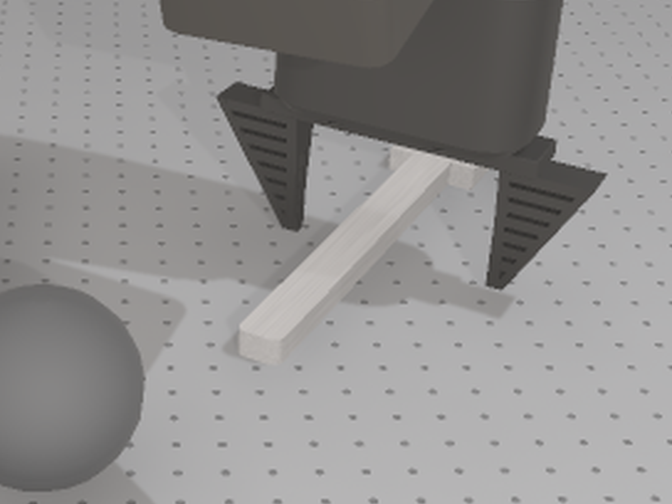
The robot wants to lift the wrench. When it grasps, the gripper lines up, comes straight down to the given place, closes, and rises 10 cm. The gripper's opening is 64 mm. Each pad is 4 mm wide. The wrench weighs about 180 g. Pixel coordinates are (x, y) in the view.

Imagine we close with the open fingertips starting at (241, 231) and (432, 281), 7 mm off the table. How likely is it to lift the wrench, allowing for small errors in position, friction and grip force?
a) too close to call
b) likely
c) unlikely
a
